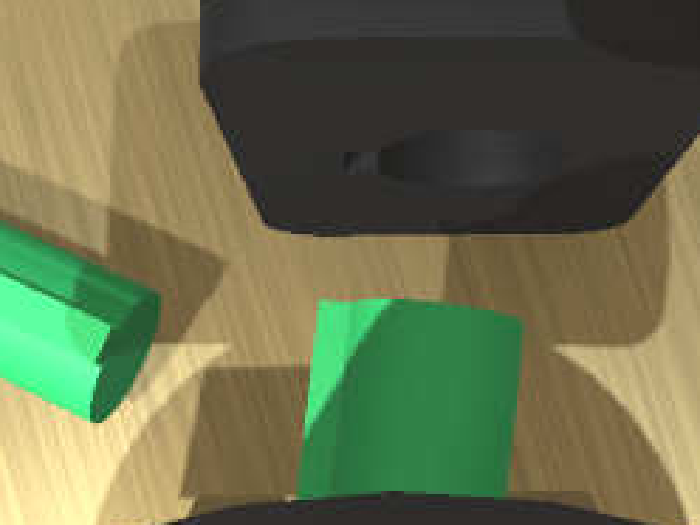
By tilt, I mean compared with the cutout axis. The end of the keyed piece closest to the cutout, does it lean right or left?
It leans right.
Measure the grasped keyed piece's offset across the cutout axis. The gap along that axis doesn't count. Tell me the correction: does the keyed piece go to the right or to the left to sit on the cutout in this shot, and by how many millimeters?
To the right, 4 millimeters
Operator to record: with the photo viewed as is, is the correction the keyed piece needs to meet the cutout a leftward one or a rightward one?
Rightward
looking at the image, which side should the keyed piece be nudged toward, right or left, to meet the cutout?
right
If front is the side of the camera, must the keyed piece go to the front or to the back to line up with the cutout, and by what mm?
To the front, 3 mm.
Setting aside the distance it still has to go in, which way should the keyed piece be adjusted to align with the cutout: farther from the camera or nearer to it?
Nearer
